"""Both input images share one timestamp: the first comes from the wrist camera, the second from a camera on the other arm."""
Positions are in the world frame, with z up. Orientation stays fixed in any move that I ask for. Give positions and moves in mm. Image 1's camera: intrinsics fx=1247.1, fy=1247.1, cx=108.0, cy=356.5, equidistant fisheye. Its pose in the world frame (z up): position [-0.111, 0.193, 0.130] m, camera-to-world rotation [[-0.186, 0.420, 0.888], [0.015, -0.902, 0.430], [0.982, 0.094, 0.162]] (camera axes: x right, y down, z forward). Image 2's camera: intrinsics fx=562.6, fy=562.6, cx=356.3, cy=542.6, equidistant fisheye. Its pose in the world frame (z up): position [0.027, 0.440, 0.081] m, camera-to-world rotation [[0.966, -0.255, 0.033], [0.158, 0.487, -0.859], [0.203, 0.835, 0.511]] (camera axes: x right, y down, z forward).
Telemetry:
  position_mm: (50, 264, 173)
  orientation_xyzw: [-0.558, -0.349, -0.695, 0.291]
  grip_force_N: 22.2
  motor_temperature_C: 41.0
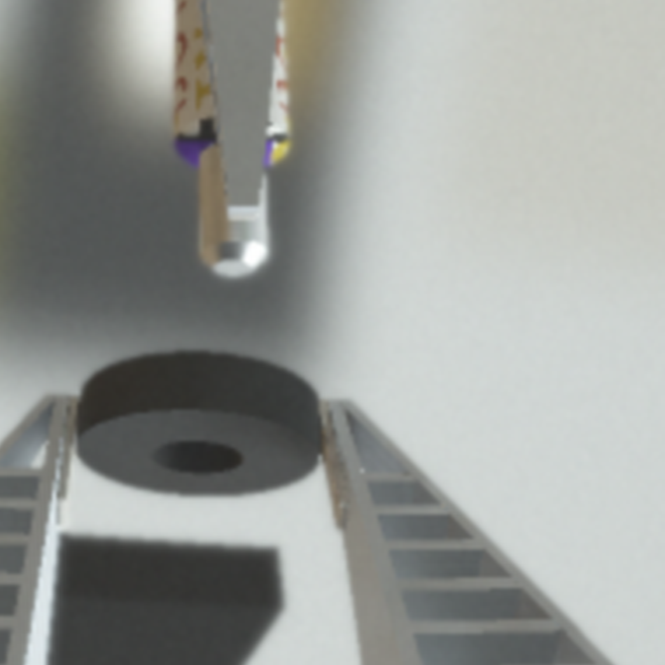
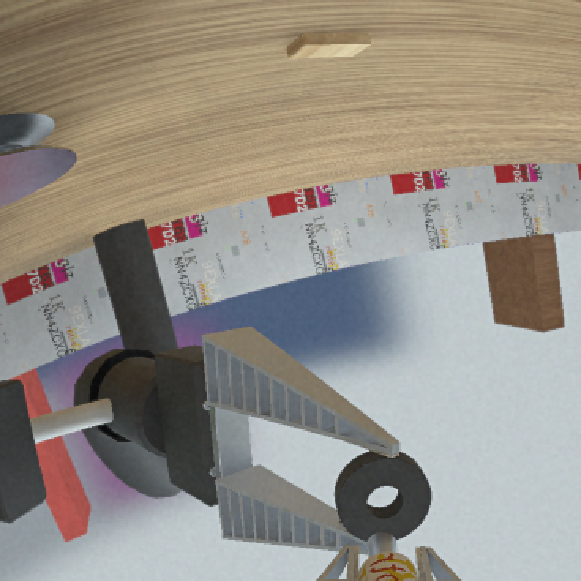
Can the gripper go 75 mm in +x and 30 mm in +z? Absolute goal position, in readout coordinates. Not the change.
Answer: (125, 264, 203)
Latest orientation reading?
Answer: [-0.558, -0.349, -0.695, 0.291]
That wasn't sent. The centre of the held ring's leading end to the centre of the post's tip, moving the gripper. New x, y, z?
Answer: (44, 283, 177)
